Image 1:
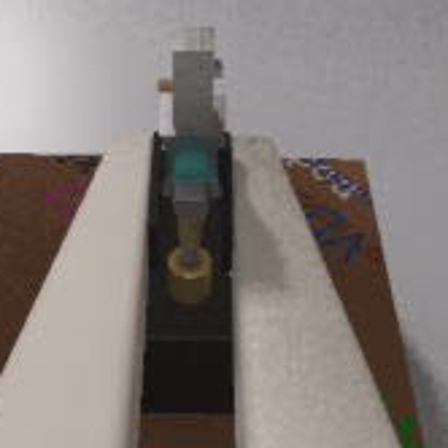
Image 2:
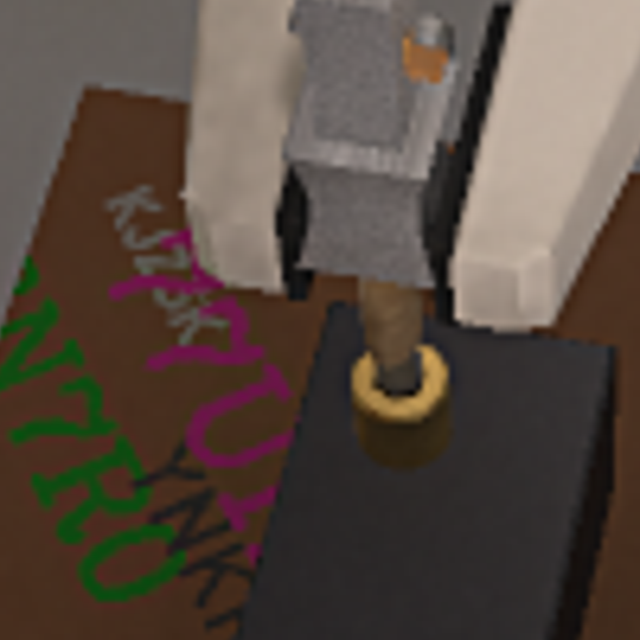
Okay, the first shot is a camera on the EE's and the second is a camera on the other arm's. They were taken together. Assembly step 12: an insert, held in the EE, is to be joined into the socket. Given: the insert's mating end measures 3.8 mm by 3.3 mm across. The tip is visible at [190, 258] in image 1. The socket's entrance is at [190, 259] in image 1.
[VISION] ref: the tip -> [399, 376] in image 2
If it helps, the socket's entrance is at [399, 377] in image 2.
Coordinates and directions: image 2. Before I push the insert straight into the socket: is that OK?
Yes. It's lined up and straight, so guide it straight in.
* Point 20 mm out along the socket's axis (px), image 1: [191, 176]
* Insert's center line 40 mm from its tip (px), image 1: [193, 77]
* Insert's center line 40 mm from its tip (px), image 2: [362, 38]
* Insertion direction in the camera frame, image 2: [0.00, 0.44, 0.90]
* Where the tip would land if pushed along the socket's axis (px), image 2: [399, 377]
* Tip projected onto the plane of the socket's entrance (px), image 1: [190, 259]
